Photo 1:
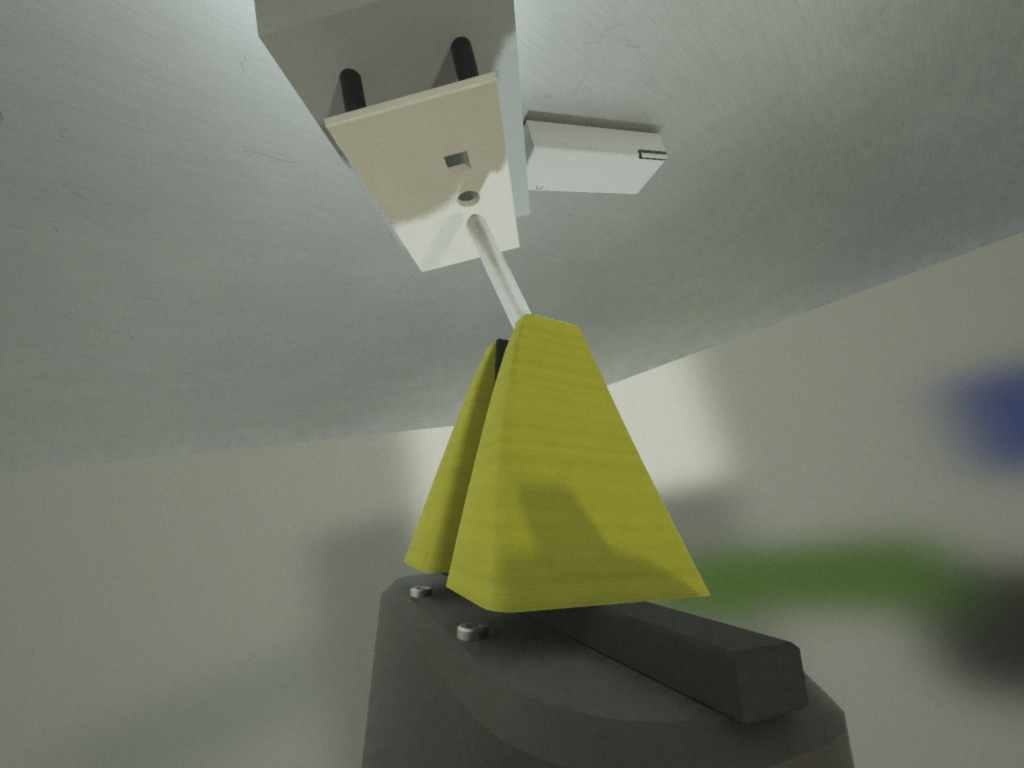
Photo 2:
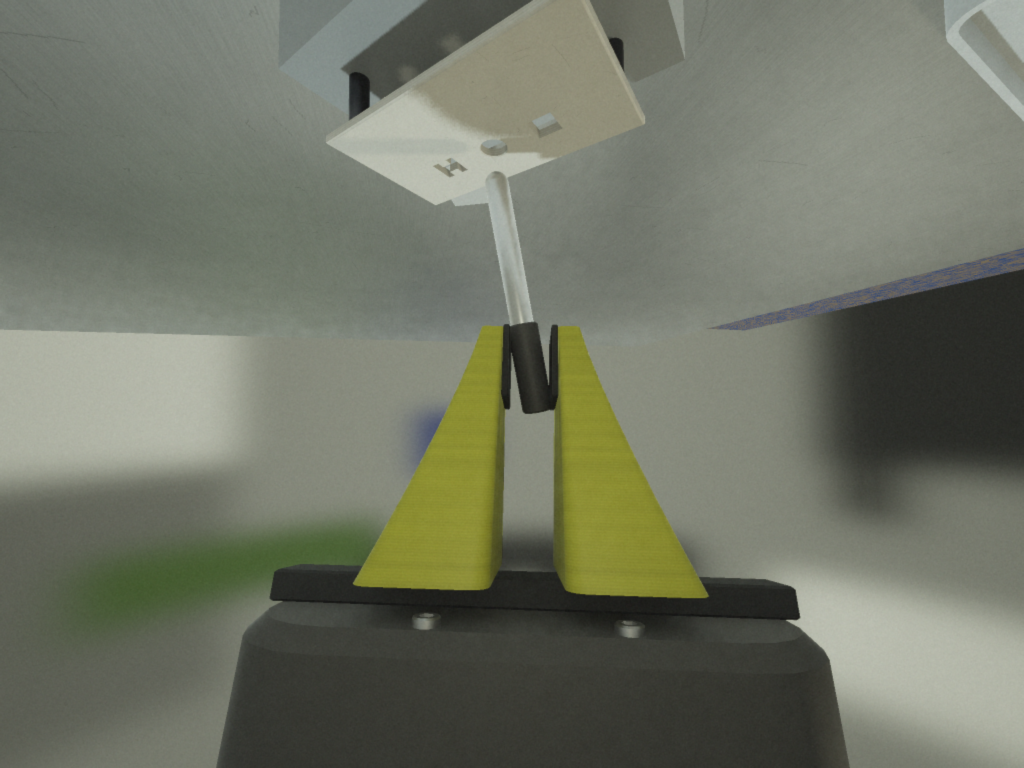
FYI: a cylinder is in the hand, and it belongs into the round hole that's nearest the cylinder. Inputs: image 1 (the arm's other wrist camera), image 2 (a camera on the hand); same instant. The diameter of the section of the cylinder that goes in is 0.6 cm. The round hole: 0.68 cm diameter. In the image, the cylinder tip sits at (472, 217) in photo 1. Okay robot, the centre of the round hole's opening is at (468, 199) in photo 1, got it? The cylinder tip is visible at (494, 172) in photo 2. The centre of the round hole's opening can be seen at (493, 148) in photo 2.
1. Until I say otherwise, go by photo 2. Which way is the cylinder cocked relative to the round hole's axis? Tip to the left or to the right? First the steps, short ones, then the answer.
Tip at (494, 172)
50 mm back along its center line: (529, 366)
If it were straight, that would be at (496, 369)
The difference has a component of 34.3 px to the right
At about 3.93 px/mm, that's 34.3 / 3.93 = 8.7 mm
Its back end leans asin(8.7 / 50) = 10° that way, so its tip points to the left
=> left
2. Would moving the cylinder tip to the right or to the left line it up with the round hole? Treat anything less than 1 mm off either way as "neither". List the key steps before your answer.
Tip at (494, 172), round hole at (493, 148)
Gap along the axis ≈ 6.3 mm
Pushed straight in, it lands at (494, 148)
Its miss has a component of 0.7 px to the right
Scale that way ≈ 3.94 px/mm
Offset = 0.7 / 3.94 = 0.2 mm
=> neither
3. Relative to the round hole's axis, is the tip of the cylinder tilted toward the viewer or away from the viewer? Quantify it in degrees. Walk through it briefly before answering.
If it were straight, the cylinder would be seen about 60° from end-on
It's seen about 66° from end-on
Its back end leans 66 - 60 = 6° away from the viewer, so its tip points toward the viewer
=> 6 degrees toward
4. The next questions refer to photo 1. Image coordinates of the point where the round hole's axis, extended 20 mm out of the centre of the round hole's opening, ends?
(482, 259)
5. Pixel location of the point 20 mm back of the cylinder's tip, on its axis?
(498, 271)
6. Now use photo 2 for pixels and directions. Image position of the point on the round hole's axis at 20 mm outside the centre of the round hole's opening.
(494, 225)
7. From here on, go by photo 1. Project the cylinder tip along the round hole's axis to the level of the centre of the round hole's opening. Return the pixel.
(468, 199)
